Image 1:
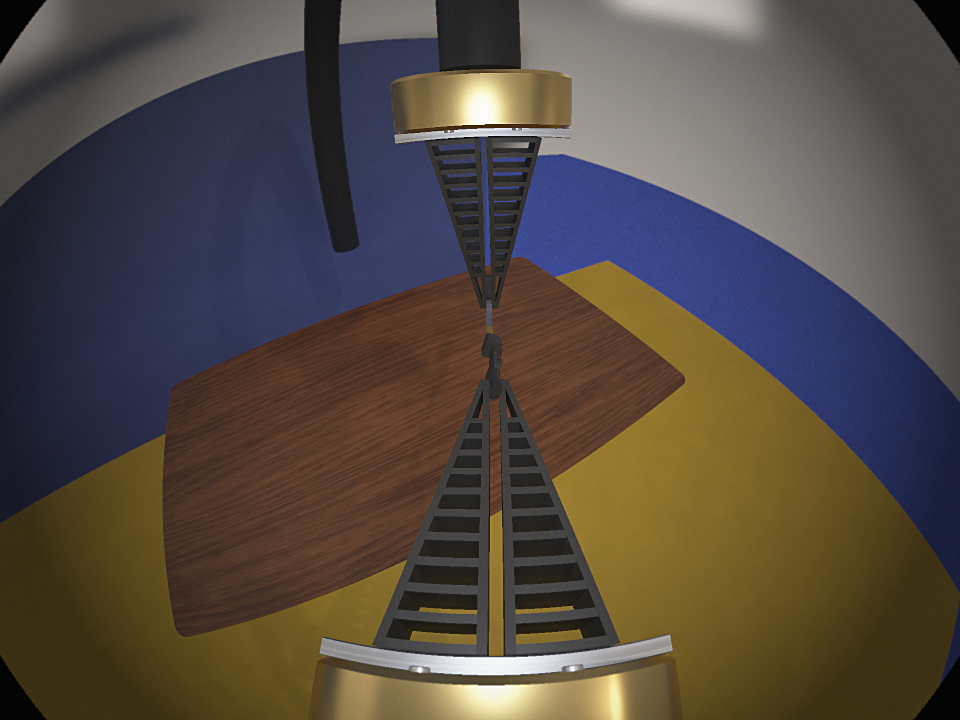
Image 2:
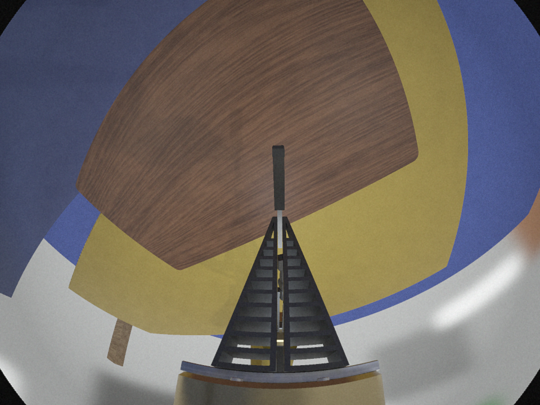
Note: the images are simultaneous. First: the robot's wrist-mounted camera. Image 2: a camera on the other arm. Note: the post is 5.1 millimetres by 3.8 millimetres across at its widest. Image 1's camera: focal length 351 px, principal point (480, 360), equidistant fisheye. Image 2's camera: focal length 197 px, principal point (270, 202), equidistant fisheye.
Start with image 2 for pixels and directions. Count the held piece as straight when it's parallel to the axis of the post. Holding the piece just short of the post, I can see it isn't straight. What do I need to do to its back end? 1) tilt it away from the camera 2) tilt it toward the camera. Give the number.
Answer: 1
